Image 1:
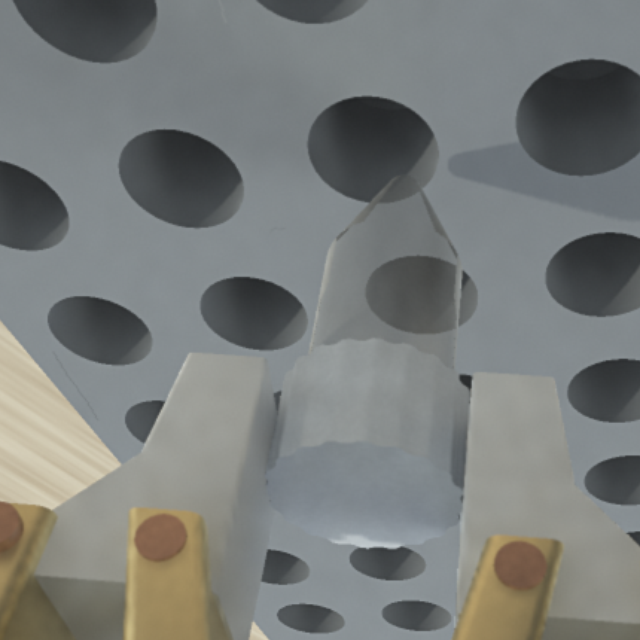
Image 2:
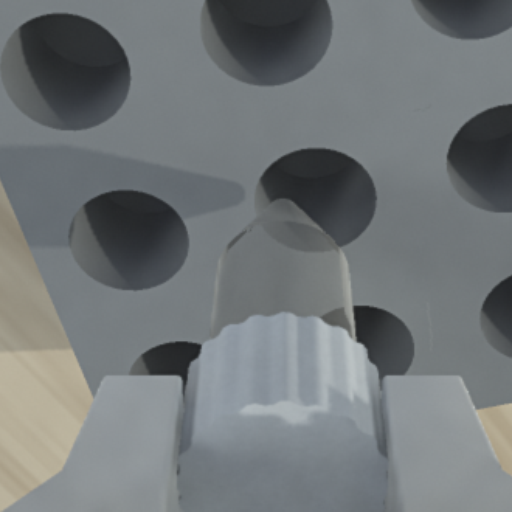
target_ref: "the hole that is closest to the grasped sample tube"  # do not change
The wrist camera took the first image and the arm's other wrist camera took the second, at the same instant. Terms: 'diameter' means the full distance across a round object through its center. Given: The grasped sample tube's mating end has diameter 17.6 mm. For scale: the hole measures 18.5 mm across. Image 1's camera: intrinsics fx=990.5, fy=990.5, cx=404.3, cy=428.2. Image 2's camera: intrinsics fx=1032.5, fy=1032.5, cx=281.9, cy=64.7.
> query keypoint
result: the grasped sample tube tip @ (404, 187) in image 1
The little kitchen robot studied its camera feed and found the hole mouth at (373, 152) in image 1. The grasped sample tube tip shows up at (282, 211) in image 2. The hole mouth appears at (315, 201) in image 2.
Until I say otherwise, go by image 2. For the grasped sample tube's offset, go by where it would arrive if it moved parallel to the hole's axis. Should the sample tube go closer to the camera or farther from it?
Farther
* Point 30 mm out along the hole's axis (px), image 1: (346, 311)
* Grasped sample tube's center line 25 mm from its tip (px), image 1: (387, 323)
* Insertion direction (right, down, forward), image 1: [0.09, -0.81, 0.58]
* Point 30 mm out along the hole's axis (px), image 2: (322, 331)
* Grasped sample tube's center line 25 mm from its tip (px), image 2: (282, 322)
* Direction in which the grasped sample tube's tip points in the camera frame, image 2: [0.00, -0.42, 0.91]
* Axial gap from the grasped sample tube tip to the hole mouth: 5 mm
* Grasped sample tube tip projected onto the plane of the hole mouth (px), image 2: (282, 192)
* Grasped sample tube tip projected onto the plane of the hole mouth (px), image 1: (408, 163)
